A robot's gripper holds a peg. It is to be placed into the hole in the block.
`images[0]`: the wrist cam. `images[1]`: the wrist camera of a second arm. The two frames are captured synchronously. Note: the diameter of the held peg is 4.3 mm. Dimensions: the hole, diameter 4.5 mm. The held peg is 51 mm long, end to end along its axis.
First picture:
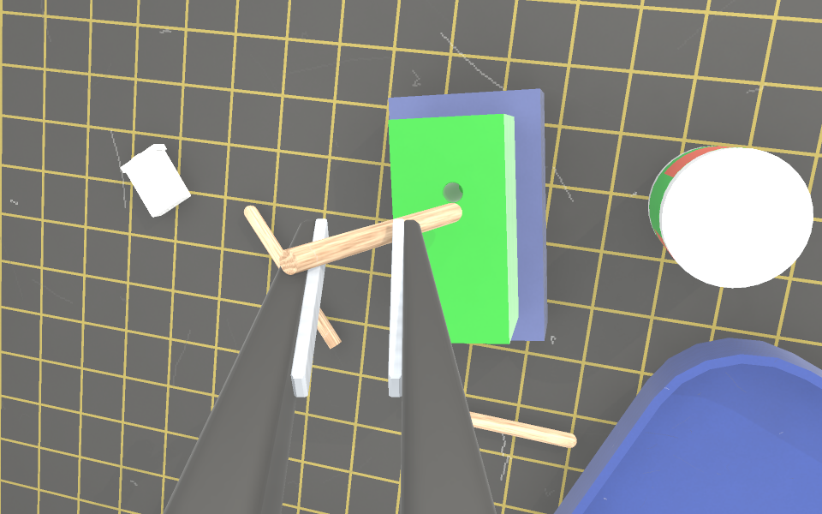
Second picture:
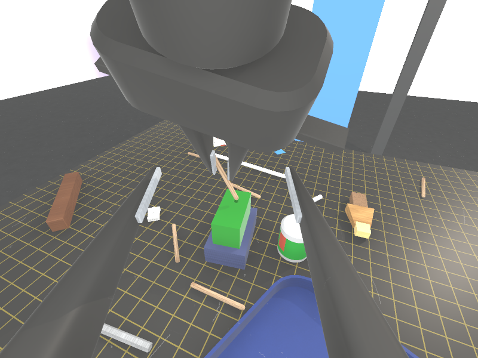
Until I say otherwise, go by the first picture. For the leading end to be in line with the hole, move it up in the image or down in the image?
Up
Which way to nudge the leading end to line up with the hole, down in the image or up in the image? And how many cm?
Up, 0.36 cm
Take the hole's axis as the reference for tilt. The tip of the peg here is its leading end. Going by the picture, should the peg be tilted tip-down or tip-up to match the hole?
tip-down
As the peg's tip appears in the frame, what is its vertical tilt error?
Tip tilted up
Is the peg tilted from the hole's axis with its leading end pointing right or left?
Right
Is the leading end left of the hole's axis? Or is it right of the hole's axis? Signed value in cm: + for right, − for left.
0.20
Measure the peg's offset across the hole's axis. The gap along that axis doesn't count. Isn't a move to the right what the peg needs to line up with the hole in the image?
No
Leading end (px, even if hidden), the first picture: x=457, y=211
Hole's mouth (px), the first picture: x=452, y=192
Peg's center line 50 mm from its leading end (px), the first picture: x=293, y=260
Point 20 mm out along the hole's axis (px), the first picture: x=435, y=200
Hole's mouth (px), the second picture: x=236, y=201
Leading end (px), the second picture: x=237, y=199
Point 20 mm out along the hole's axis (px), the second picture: x=236, y=185
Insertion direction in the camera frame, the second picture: [-0.01, 0.82, 0.58]
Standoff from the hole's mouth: 0.56 cm
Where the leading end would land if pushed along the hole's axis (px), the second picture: x=237, y=203
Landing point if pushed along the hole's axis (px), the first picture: x=461, y=208
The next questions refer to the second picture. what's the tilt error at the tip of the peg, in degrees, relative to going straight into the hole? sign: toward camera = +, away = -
+2°
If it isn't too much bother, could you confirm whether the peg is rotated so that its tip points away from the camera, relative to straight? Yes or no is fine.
No
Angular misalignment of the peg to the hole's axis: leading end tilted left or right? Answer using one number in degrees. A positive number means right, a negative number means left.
24
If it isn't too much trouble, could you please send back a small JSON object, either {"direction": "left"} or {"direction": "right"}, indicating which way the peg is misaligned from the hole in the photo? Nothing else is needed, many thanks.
{"direction": "right"}
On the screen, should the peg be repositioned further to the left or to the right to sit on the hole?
It should be repositioned further to the left.
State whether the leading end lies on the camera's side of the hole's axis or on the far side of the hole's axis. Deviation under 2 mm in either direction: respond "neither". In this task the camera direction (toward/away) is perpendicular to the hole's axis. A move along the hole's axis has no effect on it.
Camera's side
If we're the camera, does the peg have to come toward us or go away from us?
away from us
